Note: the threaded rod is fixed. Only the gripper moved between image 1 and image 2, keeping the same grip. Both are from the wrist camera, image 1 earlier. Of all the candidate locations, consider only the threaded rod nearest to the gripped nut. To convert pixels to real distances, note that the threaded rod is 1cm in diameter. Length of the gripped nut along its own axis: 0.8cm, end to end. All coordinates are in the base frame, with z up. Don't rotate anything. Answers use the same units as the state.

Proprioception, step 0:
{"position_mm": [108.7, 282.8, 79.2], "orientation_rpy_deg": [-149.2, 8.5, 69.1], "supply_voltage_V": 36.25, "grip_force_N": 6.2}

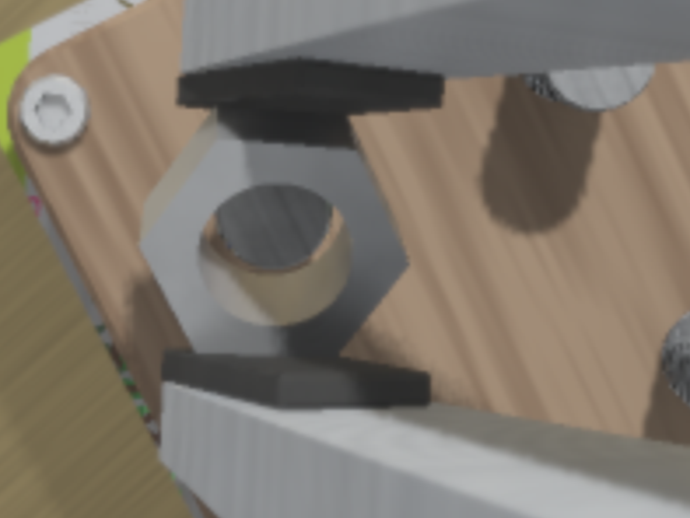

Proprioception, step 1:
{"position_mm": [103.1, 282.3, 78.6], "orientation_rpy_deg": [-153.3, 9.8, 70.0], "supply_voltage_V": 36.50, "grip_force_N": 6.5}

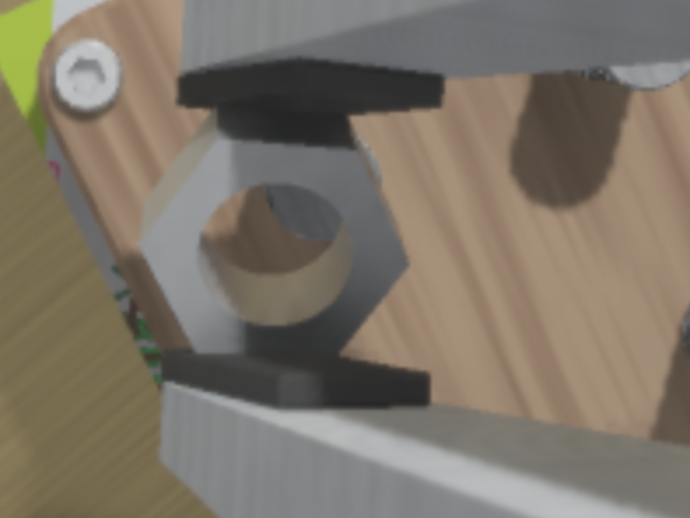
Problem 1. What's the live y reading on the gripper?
282.3
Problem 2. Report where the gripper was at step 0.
[108.7, 282.8, 79.2]
